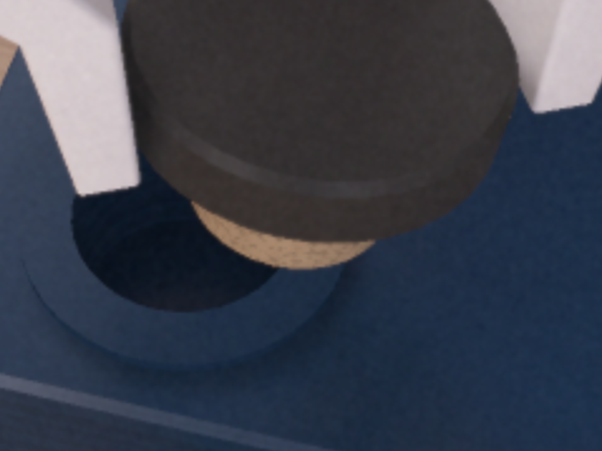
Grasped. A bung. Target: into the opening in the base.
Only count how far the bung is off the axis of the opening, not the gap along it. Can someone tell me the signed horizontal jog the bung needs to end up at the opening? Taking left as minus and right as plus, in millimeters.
-13 mm
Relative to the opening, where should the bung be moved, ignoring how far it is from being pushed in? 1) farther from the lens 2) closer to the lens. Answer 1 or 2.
1
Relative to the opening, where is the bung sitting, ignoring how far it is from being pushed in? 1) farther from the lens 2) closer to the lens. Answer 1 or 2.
2
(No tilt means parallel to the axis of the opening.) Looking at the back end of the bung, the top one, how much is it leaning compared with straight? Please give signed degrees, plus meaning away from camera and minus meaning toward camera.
+3°
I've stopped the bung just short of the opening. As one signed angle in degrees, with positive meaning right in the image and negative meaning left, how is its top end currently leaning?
4°
